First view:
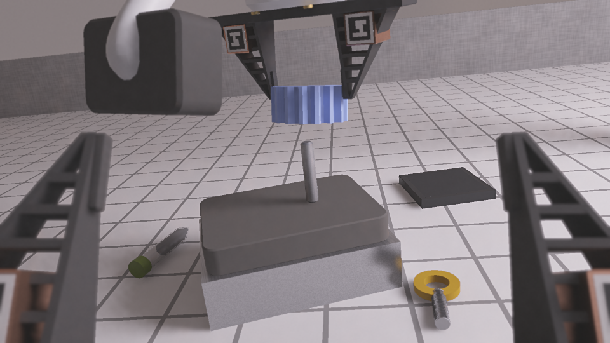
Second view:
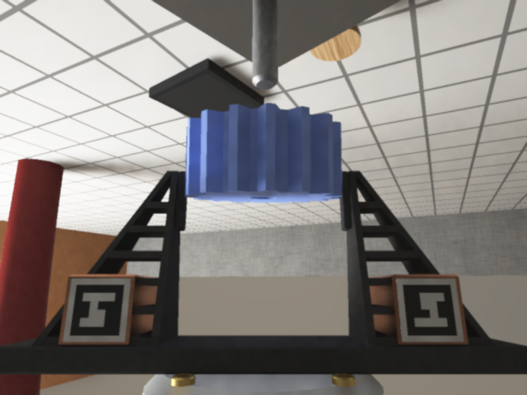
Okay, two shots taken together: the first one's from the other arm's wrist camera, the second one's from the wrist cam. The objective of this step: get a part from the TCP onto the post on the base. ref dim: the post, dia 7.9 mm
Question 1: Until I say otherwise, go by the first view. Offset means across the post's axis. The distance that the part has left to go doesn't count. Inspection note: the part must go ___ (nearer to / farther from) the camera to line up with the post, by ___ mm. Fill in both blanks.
Nearer to, 4.5 mm

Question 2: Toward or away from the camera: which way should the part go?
Toward the camera

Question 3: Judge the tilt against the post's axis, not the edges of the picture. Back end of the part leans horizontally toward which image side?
Right

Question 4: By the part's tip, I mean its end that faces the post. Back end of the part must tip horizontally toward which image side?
Left

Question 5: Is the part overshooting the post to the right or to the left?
right

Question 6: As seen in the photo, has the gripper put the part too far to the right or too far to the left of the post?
It has put it too far to the right.

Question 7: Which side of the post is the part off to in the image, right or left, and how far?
Right, 3.3 mm

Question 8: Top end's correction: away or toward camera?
toward

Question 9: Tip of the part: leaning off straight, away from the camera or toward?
Toward

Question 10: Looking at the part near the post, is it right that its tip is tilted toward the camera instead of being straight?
Yes
